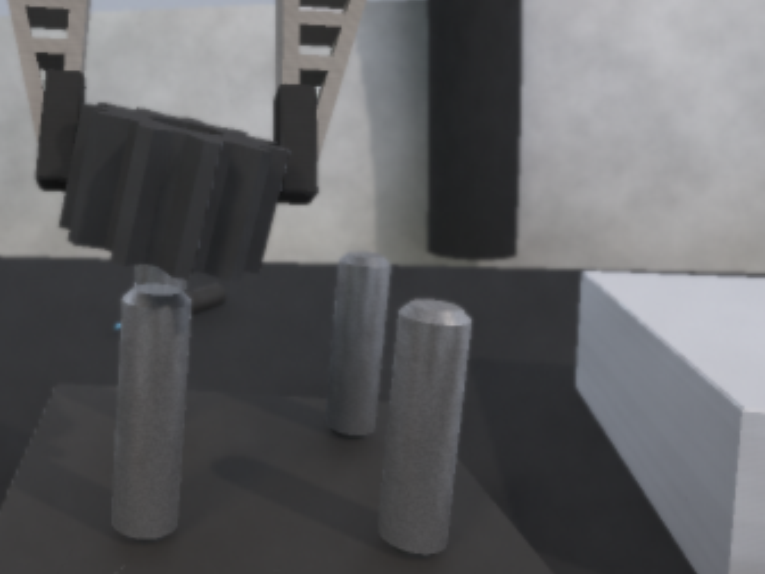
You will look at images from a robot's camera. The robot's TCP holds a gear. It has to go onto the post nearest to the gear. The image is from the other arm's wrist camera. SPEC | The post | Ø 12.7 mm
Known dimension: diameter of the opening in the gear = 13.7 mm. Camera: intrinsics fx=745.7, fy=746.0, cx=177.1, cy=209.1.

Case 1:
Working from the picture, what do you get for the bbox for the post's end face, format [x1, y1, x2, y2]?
[133, 283, 181, 295]

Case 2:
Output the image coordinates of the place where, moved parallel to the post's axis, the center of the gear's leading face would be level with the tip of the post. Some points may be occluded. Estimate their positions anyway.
x=157, y=286

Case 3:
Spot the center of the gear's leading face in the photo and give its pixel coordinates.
x=160, y=245

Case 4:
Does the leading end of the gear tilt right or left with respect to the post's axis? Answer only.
left

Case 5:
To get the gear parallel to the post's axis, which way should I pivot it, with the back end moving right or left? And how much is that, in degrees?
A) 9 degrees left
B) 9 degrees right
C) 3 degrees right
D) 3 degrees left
A

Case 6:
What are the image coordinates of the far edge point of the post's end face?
x=157, y=283

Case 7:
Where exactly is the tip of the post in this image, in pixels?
x=157, y=289

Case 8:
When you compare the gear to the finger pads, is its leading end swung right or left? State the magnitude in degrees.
left, 9 degrees

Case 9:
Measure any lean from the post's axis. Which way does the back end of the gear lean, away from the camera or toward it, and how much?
Toward the camera, 5 degrees.

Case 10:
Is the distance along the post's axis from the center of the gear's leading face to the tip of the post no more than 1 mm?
no

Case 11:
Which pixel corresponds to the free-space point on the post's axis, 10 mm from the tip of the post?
x=160, y=235

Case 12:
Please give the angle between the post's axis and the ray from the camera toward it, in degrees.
77 degrees

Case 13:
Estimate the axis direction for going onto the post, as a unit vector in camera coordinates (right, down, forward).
[-0.06, 0.99, 0.12]

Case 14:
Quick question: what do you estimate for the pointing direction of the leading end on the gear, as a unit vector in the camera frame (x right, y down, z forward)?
[-0.22, 0.96, 0.20]

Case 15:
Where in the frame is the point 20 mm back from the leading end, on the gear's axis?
x=183, y=139
